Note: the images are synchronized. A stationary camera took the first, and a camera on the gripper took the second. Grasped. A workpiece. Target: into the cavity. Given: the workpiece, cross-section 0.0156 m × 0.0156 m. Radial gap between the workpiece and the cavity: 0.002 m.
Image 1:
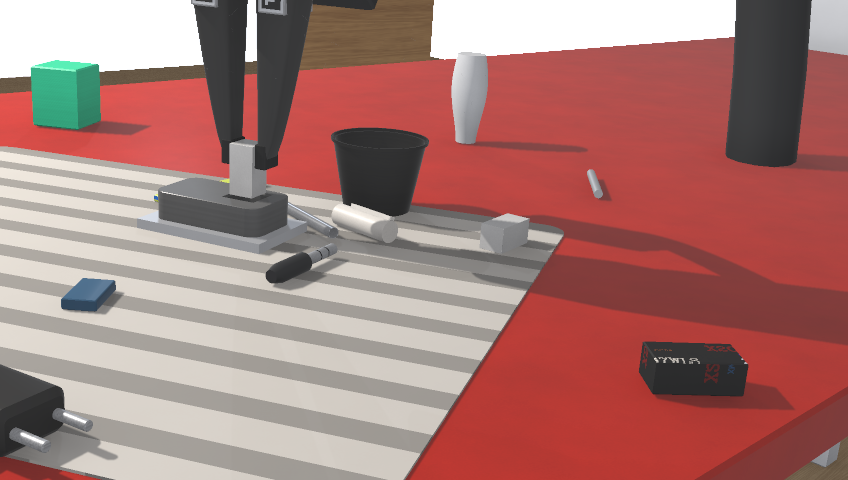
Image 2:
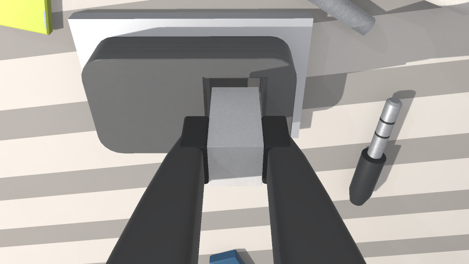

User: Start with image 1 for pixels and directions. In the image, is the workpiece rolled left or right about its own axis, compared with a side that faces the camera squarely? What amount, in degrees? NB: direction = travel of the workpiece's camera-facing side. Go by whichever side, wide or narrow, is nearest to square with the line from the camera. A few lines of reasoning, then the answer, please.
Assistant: Across its tip, its midline runs from x=236, y=191 to x=258, y=195
Square to the camera, that would run from x=234, y=193 to x=261, y=193
So it's rolled about 33° left
So: left, 33 deg
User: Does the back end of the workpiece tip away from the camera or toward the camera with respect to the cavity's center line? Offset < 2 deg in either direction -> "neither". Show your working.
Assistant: If it were straight, the workpiece would be seen about 75° from end-on
It's seen about 75° from end-on
Its back end leans 75 - 75 = 0°
So: neither
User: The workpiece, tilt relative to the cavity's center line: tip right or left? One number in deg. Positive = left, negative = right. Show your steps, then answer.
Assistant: Tip at x=247, y=193
30 mm back along its center line: x=248, y=144
If it were straight, that would be at x=248, y=144
The difference has a component of 0.0 px left
At about 1.73 px/mm, that's 0.0 / 1.73 = 0.0 mm
Its back end leans asin(0.0 / 30) = 0° that way
So: 0
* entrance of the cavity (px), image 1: x=247, y=195
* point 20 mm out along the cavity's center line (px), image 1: x=248, y=162
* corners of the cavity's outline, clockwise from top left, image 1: x=224, y=196, x=243, y=189, x=270, y=194, x=252, y=202
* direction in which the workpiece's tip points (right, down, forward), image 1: [-0.06, 0.95, 0.30]
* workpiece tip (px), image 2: x=235, y=106
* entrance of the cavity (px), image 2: x=235, y=104
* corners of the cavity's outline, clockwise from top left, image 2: x=205, y=79, x=264, y=79, x=262, y=126, x=208, y=126
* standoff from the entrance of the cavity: 1.3 mm
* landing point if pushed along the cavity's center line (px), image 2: x=235, y=104
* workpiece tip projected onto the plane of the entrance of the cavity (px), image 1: x=247, y=195
